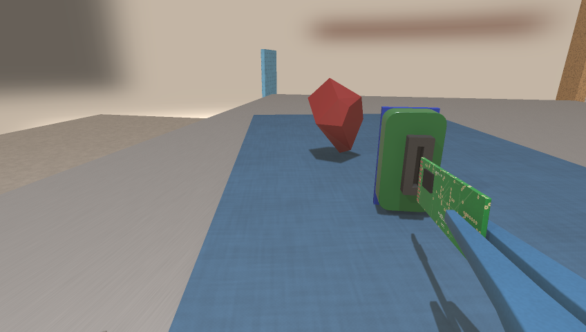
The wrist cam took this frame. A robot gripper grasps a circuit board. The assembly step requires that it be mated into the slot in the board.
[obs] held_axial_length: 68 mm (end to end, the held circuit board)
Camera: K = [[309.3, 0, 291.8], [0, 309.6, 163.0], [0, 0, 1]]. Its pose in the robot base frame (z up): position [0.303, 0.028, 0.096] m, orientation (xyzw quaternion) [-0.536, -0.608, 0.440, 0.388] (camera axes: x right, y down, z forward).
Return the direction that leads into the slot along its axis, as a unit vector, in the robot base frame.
[-1.00, 0.00, 0.00]

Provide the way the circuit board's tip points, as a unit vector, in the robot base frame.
[-0.99, 0.00, -0.12]

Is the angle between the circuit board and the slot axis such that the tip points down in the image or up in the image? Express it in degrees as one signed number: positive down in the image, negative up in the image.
7

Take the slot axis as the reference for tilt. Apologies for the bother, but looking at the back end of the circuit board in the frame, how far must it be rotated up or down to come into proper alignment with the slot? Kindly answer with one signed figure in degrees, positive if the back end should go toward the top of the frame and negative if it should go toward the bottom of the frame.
-7°

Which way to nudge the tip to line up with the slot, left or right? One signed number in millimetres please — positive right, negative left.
5.2

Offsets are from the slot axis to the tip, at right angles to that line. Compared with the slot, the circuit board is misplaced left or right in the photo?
Left

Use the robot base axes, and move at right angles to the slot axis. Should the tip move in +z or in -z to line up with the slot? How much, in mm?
-z, 1.5 mm

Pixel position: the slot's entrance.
(418, 167)

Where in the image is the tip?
(420, 179)

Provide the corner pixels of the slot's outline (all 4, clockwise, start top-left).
(418, 146), (424, 146), (418, 187), (412, 186)

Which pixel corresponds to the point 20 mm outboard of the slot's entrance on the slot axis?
(428, 179)

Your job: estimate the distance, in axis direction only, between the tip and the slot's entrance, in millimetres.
24.0 mm

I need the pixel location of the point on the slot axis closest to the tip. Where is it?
(430, 182)

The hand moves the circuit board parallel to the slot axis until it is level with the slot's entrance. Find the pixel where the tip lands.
(409, 164)
